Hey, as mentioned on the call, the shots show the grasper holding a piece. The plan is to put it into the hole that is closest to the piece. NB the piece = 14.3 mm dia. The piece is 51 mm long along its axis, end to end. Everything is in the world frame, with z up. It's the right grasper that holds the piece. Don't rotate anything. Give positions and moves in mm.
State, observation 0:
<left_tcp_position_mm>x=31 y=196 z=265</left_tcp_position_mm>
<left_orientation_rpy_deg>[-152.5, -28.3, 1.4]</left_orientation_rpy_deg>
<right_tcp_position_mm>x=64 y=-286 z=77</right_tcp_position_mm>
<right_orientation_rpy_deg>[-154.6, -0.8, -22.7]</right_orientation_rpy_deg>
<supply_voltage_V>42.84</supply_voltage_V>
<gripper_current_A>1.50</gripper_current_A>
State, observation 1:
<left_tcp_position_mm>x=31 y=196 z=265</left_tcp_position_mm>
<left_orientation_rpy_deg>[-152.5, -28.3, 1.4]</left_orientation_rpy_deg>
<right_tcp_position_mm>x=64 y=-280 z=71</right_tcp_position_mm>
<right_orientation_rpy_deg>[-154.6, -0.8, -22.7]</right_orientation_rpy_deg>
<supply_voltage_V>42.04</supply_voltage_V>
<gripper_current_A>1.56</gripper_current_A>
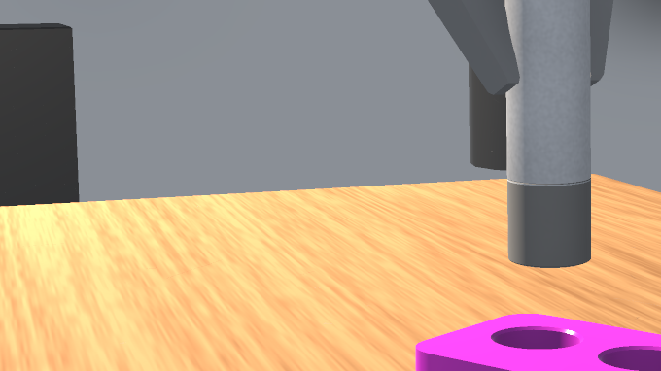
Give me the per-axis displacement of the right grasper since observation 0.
x=0 y=6 z=-6
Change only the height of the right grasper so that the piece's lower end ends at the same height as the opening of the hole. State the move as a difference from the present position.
x=0 y=0 z=-14
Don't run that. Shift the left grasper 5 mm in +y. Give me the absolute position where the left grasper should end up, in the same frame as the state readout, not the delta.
x=31 y=201 z=265
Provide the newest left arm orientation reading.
[-152.5, -28.3, 1.4]
